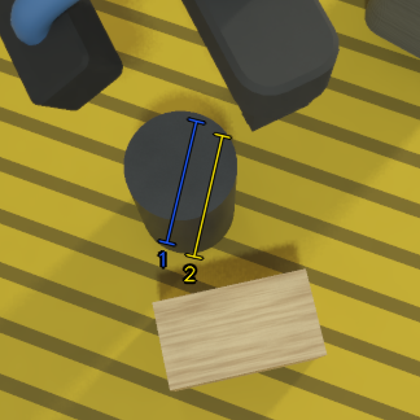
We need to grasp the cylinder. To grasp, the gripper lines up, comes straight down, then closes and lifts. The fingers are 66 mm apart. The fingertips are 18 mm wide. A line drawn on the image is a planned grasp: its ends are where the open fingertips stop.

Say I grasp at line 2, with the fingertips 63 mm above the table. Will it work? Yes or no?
Yes
